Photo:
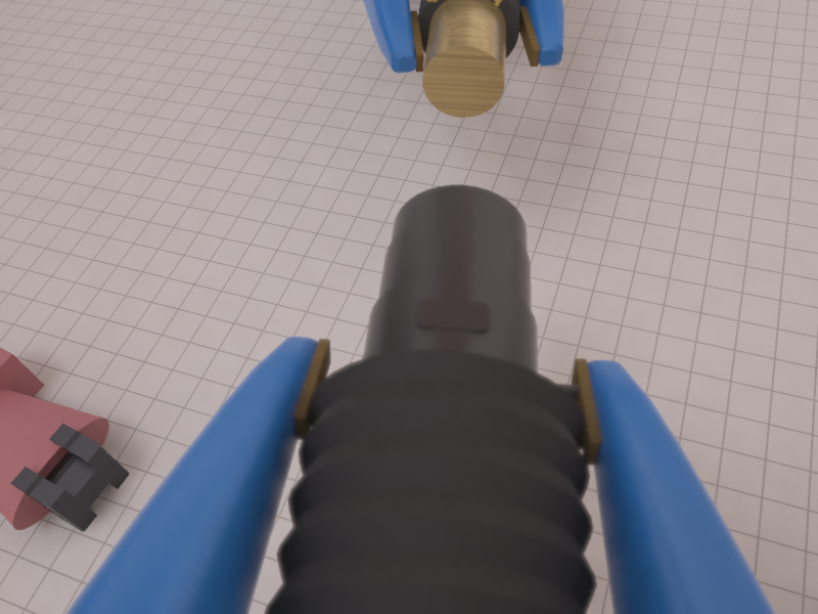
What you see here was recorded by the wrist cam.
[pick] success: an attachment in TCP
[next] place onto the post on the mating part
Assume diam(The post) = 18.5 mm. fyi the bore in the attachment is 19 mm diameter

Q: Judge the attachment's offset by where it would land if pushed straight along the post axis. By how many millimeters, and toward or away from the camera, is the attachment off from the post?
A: 1.0 mm away from the camera.
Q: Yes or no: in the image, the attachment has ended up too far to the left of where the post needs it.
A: No
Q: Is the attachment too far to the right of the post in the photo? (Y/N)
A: Y
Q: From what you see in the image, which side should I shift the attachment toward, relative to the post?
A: The left
